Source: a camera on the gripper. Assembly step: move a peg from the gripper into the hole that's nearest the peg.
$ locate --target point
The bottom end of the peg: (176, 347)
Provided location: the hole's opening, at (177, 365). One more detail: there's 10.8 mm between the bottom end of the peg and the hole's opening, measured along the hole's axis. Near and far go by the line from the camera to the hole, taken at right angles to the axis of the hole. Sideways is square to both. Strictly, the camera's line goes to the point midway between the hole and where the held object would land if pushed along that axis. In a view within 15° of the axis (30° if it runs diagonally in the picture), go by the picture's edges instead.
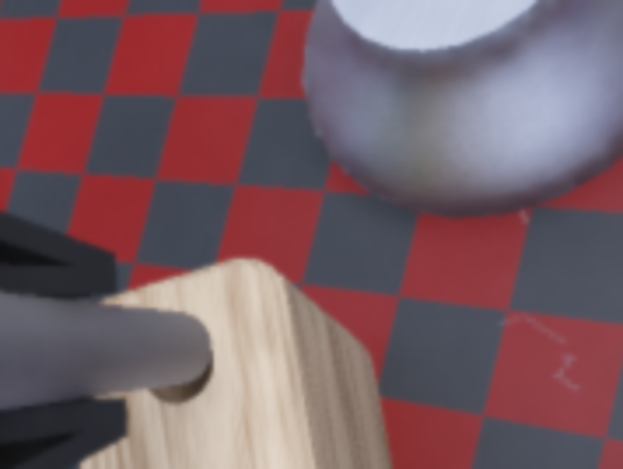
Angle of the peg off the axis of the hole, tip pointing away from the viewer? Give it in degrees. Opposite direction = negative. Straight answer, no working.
+14
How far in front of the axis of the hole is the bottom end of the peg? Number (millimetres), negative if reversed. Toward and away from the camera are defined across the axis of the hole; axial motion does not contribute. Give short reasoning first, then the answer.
Tip at (176, 347), hole at (177, 365)
Gap along the axis ≈ 10.8 mm
Pushed straight in, it lands at (206, 363)
Its miss has a component of 24.7 px toward the viewer
Scale that way ≈ 5.67 px/mm
Offset = 24.7 / 5.67 = 4.4 mm
Answer: +4.4
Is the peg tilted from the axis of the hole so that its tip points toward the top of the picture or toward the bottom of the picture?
Up
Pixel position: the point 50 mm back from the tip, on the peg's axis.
(39, 350)
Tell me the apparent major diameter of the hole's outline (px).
79 px
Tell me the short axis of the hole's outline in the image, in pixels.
70 px
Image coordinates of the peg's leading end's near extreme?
(209, 363)
